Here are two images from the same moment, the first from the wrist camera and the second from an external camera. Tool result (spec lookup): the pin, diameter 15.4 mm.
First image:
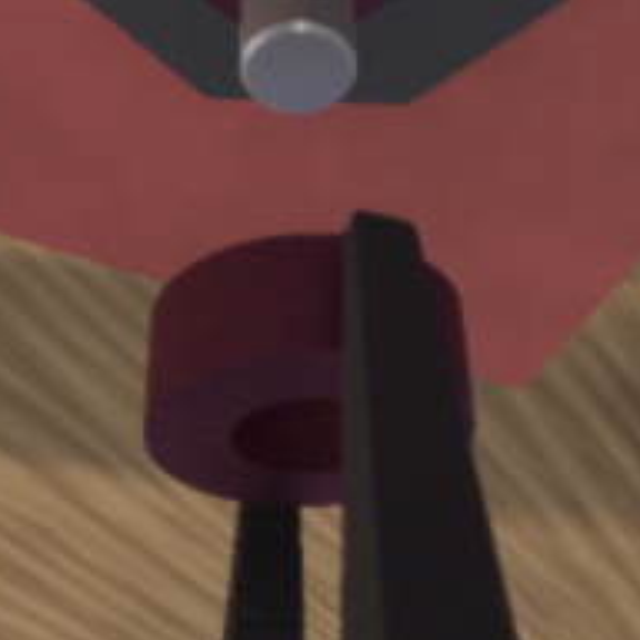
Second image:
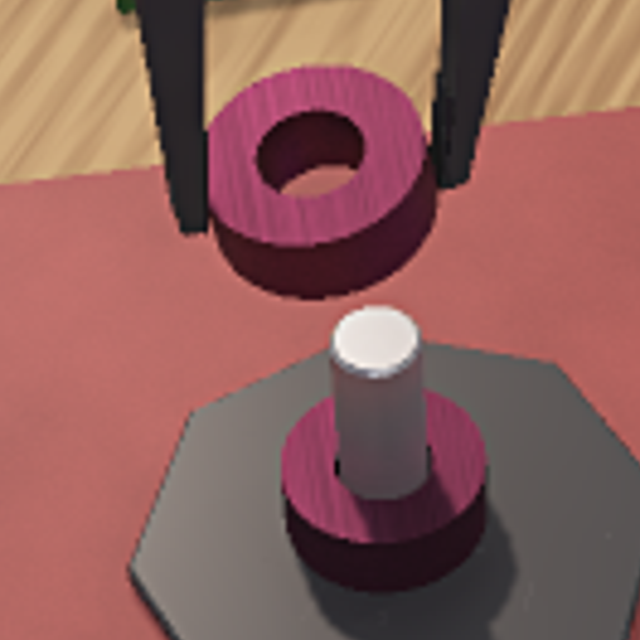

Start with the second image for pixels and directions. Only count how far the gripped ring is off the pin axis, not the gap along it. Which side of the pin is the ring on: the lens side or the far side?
the lens side
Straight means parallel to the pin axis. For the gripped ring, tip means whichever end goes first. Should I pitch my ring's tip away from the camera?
No.
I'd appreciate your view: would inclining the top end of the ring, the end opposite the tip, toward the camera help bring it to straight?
No
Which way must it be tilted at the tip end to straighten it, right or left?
left
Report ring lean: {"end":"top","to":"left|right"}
{"end":"top","to":"left"}
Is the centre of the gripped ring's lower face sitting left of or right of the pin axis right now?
left
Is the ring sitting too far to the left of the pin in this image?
Yes
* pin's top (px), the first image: x=298, y=73
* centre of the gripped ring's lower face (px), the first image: x=307, y=323
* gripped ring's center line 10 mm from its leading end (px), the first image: x=309, y=401
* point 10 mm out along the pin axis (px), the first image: x=298, y=122
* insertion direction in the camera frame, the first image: [-0.04, -0.67, 0.75]
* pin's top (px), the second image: x=375, y=337
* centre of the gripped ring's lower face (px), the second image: x=326, y=209
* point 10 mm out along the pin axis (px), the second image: x=372, y=297
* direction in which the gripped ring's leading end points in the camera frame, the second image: [0.07, 0.62, 0.78]
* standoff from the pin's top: 36.2 mm
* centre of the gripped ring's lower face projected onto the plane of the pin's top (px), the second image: x=338, y=361
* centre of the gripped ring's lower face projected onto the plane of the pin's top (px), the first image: x=304, y=118
